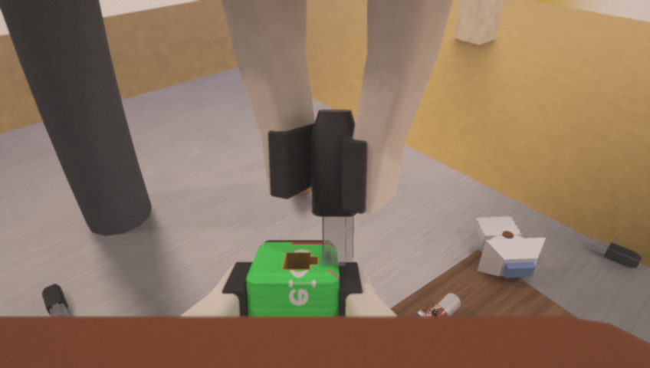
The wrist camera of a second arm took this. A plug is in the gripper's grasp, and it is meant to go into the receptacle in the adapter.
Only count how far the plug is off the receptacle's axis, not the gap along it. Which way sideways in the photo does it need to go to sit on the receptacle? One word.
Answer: left
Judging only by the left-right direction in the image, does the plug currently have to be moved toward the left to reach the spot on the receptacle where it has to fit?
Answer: Yes
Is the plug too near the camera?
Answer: No
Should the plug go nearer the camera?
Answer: Yes
